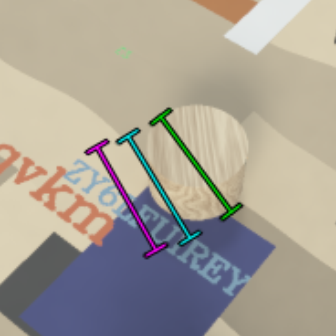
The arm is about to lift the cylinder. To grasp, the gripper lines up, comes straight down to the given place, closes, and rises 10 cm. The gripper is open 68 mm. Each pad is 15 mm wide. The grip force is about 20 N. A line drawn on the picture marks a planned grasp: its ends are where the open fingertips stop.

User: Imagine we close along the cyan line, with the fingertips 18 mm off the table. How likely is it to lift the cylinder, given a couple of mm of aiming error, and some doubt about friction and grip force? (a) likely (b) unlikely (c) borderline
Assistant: b
